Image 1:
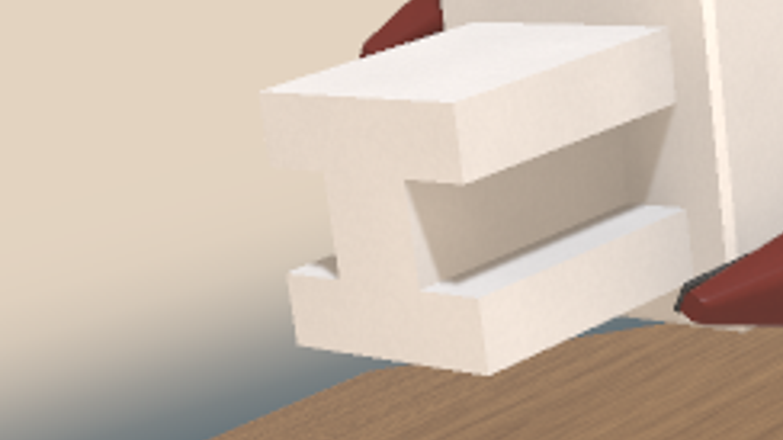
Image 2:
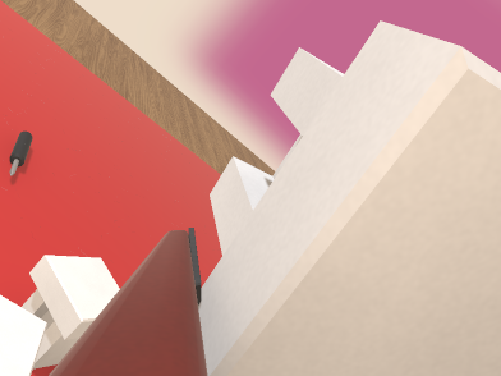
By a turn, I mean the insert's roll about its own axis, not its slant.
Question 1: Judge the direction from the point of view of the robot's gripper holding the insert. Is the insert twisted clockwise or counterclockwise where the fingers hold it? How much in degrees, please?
30 degrees clockwise

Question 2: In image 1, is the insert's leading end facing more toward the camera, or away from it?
Toward
